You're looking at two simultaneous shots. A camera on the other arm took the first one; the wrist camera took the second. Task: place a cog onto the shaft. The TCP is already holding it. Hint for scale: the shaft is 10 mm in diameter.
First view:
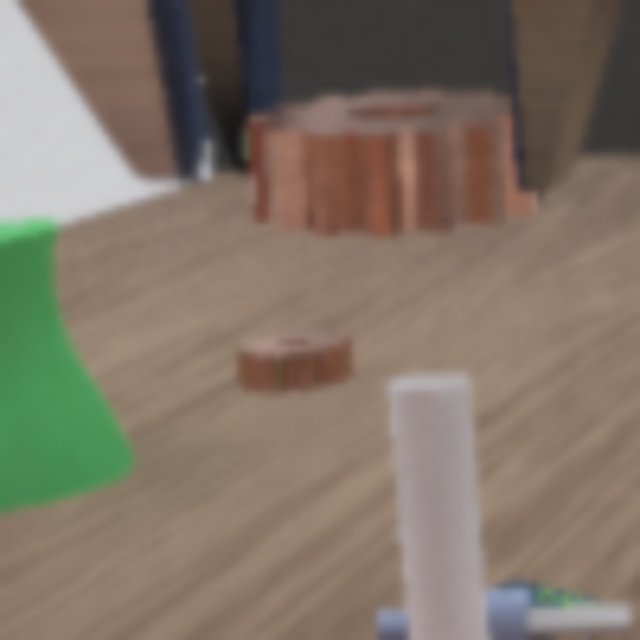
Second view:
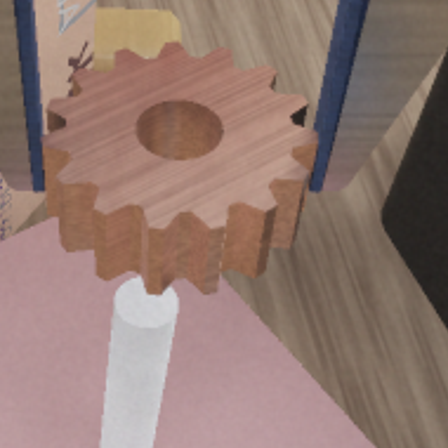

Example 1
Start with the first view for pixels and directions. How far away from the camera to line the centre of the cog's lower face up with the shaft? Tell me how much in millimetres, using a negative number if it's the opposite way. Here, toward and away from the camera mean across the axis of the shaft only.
0
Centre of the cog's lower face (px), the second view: (174, 198)
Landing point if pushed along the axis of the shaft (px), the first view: (411, 382)
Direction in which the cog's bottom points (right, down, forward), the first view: [0.04, 0.90, 0.43]
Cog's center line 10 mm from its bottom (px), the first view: (393, 125)
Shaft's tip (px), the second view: (146, 302)
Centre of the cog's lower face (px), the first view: (397, 207)
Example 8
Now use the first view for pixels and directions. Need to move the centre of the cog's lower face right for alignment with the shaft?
Yes
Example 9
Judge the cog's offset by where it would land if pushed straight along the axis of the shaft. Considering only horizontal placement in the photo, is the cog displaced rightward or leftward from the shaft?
It's displaced leftward.
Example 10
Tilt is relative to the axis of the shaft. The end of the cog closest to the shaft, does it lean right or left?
It leans left.
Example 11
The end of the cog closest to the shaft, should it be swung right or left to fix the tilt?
It should be swung right.
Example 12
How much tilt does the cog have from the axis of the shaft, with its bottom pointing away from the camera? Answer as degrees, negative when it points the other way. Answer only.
4
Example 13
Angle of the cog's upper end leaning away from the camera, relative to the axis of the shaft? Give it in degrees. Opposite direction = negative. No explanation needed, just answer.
-4
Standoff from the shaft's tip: 22 mm
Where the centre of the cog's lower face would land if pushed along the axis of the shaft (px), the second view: (159, 299)
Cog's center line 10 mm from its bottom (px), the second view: (178, 140)
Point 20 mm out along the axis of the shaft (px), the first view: (415, 221)
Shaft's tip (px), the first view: (428, 382)
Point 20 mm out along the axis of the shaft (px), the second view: (159, 211)
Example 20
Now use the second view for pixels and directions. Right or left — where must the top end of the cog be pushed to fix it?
It must be pushed to the right.
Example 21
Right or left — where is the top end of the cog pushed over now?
It is pushed over to the left.
